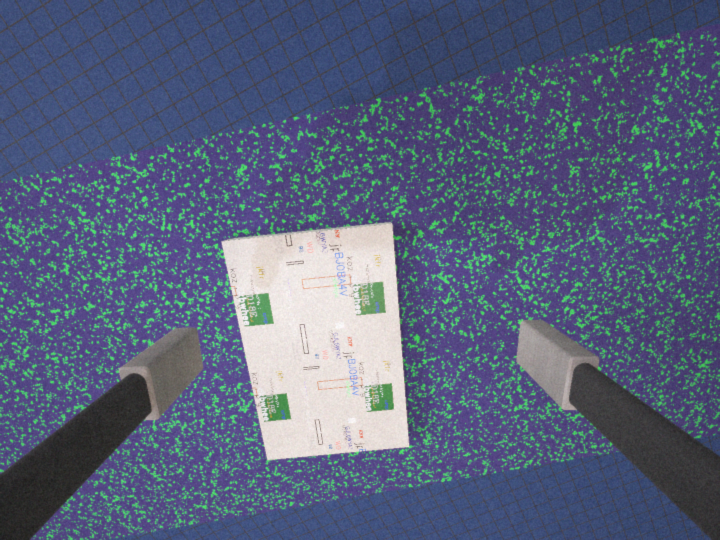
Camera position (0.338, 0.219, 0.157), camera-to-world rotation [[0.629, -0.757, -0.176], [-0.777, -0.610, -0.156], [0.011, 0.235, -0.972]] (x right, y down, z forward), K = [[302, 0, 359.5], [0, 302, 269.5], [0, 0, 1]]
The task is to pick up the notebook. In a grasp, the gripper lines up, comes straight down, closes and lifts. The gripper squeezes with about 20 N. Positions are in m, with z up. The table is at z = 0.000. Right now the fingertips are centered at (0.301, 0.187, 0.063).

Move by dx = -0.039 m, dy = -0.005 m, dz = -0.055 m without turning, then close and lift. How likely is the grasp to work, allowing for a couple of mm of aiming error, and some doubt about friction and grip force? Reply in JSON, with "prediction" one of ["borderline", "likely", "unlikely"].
{"prediction": "likely"}

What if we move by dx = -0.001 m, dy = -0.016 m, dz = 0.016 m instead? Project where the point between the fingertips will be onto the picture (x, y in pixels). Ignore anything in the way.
(398, 404)

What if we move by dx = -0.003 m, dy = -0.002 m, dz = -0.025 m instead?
(357, 324)

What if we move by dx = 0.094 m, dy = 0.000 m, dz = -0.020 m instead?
(526, 127)

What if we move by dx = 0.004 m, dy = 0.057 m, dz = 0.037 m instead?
(144, 252)

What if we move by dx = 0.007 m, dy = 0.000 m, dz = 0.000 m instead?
(373, 329)

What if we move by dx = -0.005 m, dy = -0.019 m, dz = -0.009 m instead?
(388, 371)
